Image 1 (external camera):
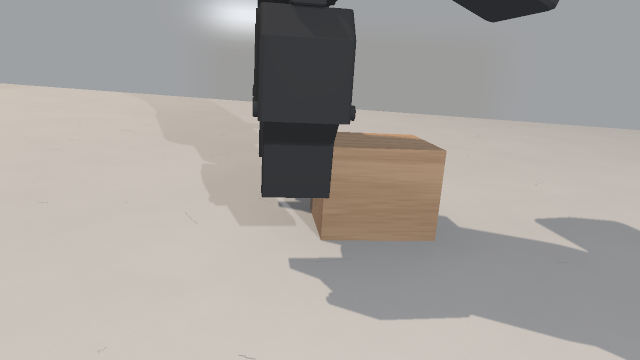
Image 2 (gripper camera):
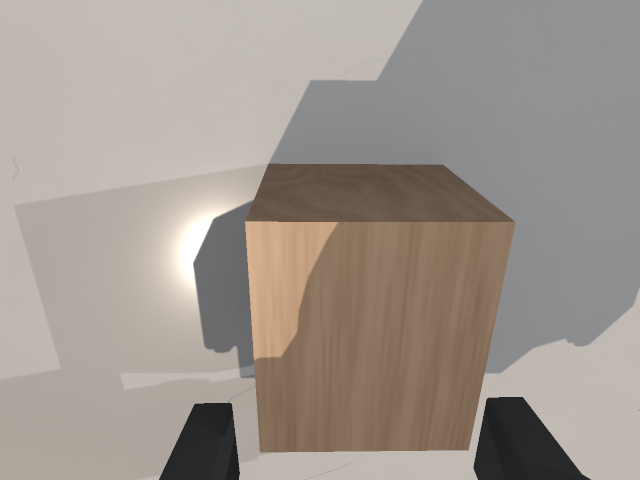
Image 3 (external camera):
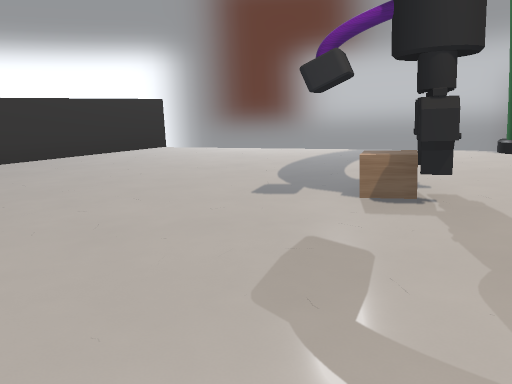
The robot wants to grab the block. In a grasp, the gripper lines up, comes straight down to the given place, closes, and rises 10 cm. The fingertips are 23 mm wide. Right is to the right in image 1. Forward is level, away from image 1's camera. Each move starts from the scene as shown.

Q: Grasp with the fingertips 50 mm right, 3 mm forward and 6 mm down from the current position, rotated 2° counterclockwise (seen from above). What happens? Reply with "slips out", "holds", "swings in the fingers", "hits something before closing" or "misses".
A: holds

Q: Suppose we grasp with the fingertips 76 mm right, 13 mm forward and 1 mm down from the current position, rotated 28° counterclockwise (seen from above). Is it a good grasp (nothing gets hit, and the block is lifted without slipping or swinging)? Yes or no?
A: No

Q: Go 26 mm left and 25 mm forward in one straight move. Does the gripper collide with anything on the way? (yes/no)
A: no

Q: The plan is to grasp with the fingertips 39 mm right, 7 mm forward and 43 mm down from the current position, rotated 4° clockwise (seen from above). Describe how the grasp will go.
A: A finger hits the table on the way in.

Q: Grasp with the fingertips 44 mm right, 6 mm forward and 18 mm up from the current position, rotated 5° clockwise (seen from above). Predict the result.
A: The fingers miss it, and close on air.

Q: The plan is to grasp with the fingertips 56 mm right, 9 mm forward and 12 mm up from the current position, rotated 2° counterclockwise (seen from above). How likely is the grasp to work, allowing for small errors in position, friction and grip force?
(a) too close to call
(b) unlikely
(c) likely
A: c

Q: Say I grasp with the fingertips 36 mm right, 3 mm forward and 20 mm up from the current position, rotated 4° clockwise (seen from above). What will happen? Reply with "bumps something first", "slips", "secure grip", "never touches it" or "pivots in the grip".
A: never touches it

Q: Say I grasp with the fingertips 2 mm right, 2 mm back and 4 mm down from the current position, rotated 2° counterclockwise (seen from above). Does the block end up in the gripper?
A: No.

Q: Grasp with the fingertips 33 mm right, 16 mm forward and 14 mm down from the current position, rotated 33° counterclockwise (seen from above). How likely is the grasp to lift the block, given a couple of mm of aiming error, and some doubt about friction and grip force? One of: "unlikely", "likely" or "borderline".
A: unlikely

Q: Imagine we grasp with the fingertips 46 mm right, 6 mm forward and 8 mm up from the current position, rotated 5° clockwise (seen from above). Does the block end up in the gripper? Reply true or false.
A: true
